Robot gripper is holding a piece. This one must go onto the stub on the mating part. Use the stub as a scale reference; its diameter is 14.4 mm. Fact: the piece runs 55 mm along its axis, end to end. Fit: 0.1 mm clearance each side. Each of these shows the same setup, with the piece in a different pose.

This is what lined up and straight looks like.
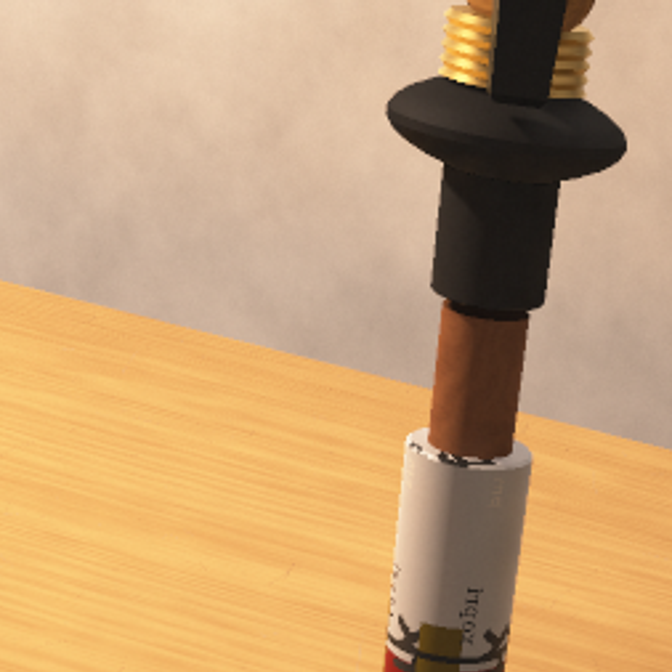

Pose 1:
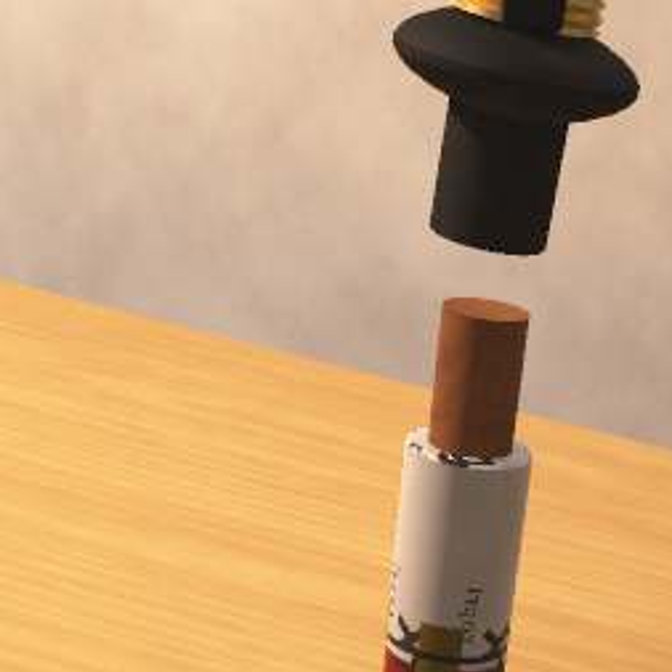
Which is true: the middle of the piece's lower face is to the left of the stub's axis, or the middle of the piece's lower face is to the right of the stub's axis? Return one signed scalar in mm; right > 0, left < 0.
-1.1

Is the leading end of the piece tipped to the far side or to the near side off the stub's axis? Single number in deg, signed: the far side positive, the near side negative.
1

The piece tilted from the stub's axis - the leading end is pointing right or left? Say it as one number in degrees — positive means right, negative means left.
-3

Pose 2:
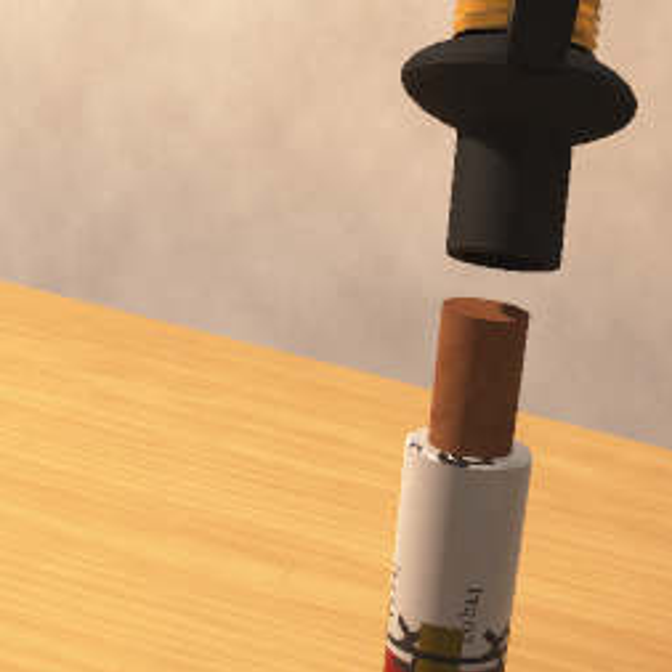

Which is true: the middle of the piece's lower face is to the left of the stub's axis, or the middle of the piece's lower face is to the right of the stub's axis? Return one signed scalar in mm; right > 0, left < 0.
1.8

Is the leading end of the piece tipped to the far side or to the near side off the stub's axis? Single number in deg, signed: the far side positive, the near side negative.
-20

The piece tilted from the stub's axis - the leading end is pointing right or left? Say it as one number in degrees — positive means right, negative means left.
1

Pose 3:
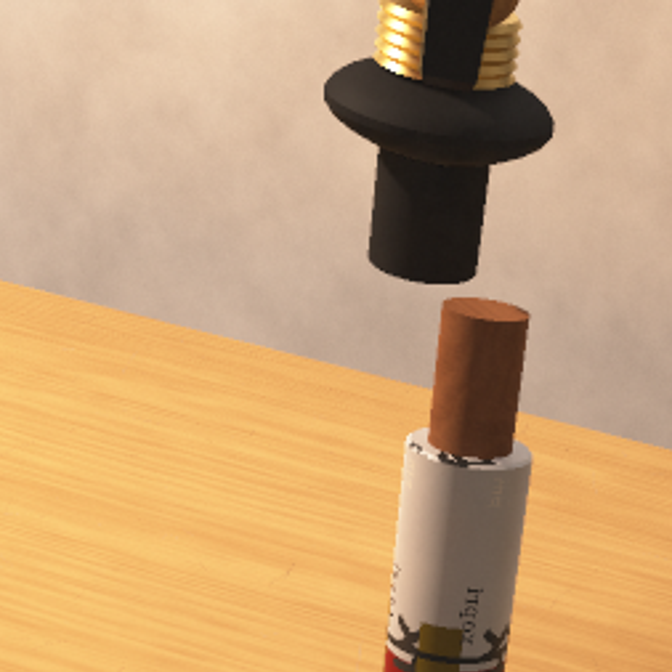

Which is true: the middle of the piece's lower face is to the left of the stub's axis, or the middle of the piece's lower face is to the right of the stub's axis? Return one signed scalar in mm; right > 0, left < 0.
-11.4

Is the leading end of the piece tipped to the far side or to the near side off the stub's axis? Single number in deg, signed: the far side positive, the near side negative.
6

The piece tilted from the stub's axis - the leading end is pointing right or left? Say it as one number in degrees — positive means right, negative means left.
-1

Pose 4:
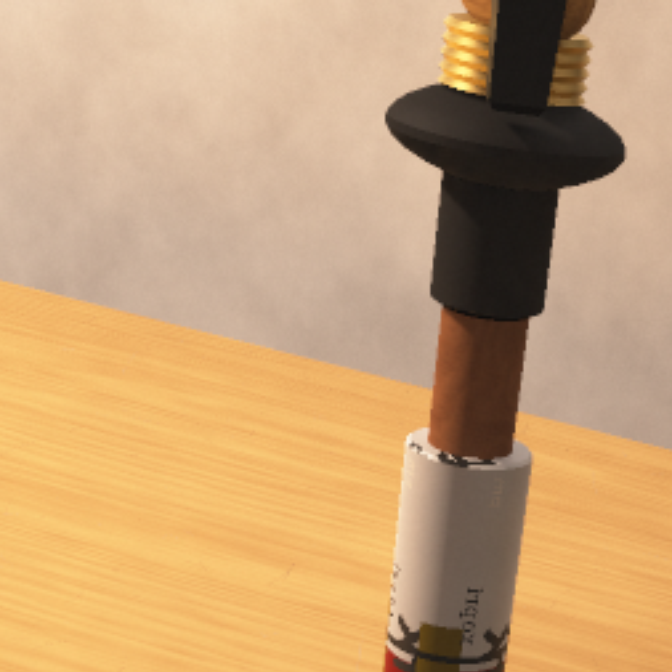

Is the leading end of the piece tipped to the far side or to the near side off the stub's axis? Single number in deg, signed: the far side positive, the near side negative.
0

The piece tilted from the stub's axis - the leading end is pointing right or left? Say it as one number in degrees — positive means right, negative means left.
0

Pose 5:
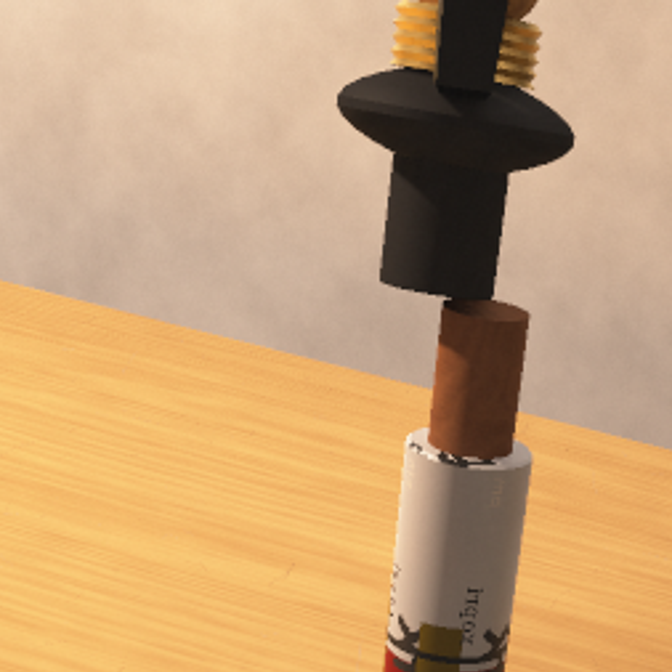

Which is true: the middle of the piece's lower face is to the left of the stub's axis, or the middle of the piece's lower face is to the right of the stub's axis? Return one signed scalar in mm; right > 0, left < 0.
-8.4

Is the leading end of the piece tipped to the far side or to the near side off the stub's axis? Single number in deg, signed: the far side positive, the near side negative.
-8

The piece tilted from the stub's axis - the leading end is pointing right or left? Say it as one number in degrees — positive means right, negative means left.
-1

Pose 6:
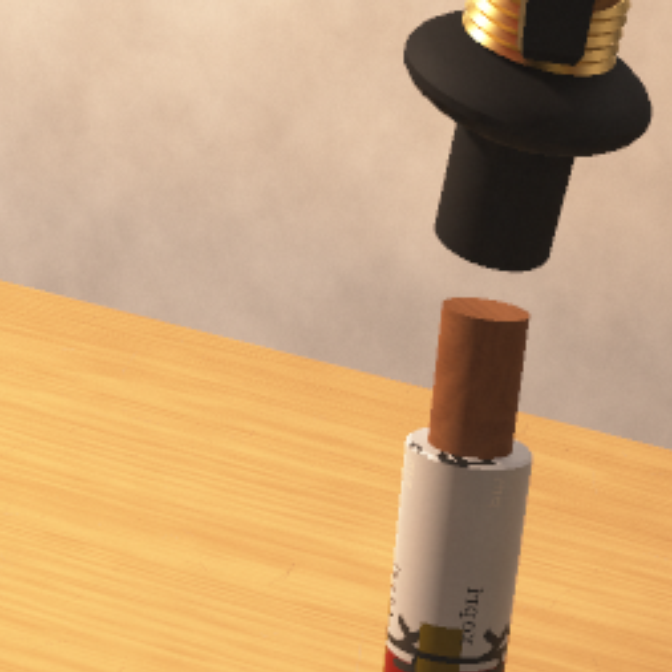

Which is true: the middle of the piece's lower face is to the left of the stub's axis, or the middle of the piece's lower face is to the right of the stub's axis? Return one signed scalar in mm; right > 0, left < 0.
-0.4

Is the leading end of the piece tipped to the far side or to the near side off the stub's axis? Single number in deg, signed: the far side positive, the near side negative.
15

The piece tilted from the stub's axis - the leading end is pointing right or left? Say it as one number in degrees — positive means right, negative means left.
-6
